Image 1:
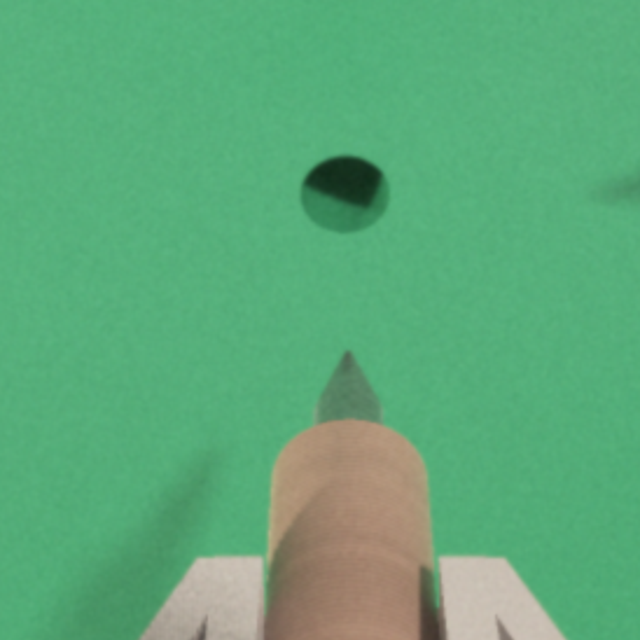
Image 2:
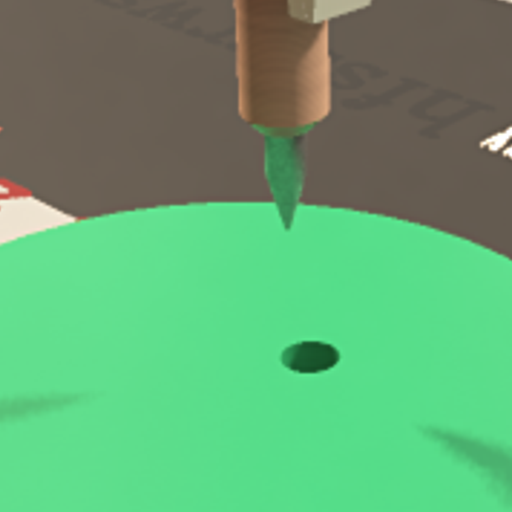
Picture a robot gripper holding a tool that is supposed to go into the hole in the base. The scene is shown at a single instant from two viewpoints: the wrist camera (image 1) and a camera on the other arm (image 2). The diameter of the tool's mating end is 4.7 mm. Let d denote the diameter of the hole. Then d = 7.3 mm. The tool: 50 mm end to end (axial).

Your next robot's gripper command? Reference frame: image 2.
Move the tool 2.1 mm right and 1.4 mm to the far side. Then push it straight in.
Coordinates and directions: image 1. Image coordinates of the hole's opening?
(345, 194)
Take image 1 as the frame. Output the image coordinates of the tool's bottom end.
(348, 354)
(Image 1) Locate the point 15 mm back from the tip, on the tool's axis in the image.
(349, 488)
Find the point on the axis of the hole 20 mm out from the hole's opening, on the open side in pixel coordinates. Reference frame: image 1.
(352, 339)
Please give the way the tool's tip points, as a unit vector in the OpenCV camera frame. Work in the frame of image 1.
[0.03, -0.42, 0.91]
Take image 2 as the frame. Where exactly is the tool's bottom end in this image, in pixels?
(287, 228)
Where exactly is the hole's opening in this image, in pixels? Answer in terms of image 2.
(310, 357)
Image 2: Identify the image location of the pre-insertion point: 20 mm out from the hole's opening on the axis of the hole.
(305, 208)
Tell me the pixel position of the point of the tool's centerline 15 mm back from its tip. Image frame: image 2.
(284, 105)
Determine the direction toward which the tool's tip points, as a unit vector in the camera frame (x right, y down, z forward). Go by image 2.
[0.07, 0.85, 0.52]
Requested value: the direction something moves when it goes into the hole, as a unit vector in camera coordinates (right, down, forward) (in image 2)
[0.08, 0.83, 0.55]
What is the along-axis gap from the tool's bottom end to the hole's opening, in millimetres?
18.2 mm
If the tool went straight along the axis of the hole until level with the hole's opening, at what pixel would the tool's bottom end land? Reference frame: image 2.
(292, 363)
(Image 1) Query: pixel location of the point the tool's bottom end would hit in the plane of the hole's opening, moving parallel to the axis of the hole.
(341, 221)
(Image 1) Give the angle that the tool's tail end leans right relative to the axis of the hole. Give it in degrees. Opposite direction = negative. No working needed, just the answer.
-1
